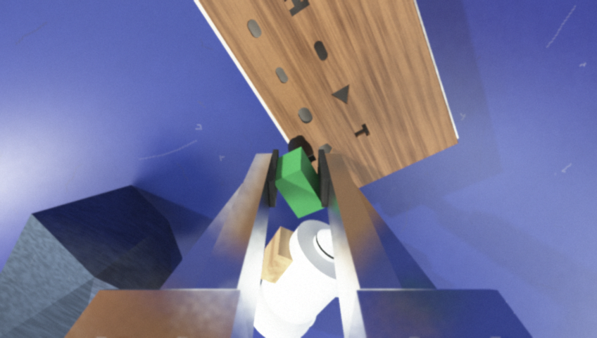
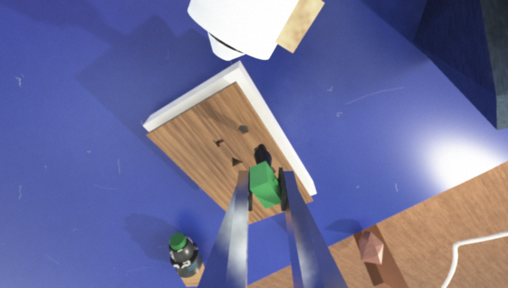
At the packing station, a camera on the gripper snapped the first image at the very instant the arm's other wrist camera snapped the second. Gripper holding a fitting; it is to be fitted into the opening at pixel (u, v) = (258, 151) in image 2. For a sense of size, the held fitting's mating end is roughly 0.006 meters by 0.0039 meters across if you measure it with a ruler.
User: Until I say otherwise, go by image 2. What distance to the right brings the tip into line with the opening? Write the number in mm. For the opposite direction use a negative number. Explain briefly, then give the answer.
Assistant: Tip at [262, 147], opening at [258, 151]
Gap along the axis ≈ 7.4 mm
Pushed straight in, it lands at [261, 140]
Its miss has a component of 3.5 px to the right
Scale that way ≈ 1.71 px/mm
Offset = 3.5 / 1.71 = 2.0 mm
So: -2.0
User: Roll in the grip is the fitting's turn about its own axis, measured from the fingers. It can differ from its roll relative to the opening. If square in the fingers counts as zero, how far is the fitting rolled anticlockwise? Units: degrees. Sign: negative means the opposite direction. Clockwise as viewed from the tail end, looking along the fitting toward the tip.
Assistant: +29
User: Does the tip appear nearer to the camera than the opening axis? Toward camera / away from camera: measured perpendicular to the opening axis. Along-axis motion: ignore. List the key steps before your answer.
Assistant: Image 2: tip at [262, 147], opening at [258, 151]
Image 1: tip at [301, 141], opening at [305, 115]
Let g be the gap along the axis, d the offset away from image 2's camera, and s the offset to the right in image 2
s ≈ 2.1 mm
In image 2 it looks -1.7 mm out along the axis: 0.61 g + 0.79 d - 0.01 s = -1.7
In image 1 it looks 9.8 mm out along the axis: 0.31 g - 0.95 d + 0.01 s = 9.8
Solving: g = 7.4 mm, d = -7.9 mm
So: yes
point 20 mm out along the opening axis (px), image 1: [306, 134]
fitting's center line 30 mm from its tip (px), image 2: [265, 187]
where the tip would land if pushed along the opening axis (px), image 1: [301, 134]
